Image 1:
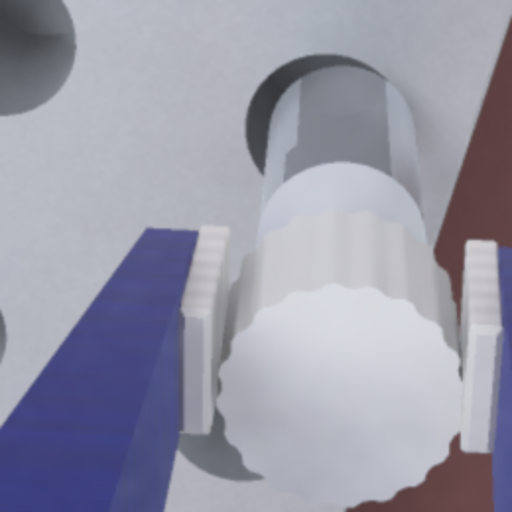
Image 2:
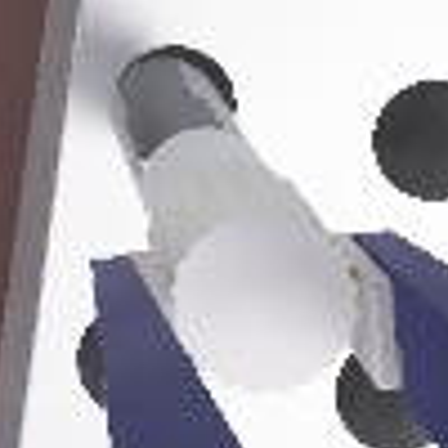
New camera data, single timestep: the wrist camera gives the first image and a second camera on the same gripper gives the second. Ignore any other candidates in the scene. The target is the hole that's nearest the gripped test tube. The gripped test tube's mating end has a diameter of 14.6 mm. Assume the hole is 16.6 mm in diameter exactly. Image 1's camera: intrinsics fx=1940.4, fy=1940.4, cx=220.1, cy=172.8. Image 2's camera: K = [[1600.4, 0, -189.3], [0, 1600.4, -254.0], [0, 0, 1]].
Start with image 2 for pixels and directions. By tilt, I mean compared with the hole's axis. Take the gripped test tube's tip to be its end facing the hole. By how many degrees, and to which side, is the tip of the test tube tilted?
2° to the right

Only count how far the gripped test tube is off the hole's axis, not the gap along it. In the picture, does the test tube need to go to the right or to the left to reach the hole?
It needs to go to the right.

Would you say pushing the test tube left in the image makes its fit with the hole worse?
Yes

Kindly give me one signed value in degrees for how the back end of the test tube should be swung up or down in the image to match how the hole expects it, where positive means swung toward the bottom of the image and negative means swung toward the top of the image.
-3°

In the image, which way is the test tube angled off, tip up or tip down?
Tip up
